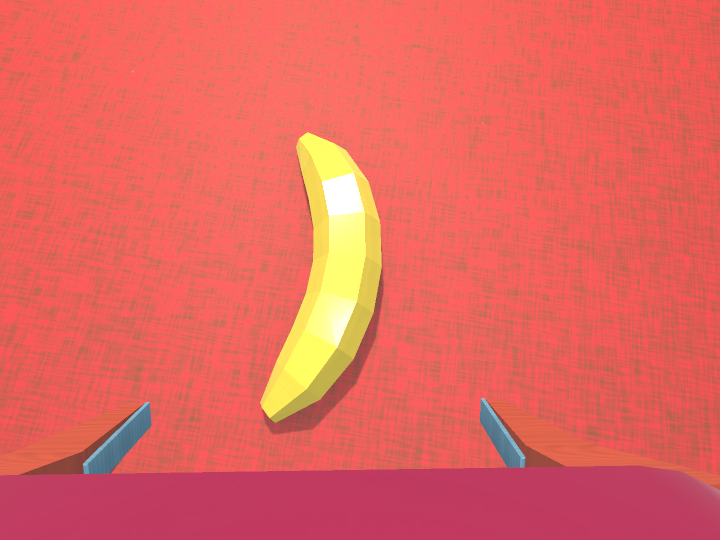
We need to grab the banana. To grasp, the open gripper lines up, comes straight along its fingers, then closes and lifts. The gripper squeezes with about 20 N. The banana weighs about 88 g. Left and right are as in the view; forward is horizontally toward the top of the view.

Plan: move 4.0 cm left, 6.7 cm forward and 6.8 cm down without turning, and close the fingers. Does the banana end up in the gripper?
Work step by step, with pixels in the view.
Open fingertips: (146, 264) and (348, 263)
Their height above the table: 2.1 cm
Way in: a finger hits the banana at (348, 273).
Answer: No.

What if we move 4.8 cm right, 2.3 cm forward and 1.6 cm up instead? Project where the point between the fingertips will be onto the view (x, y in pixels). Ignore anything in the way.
(486, 327)

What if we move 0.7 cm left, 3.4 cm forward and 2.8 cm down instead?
(305, 315)
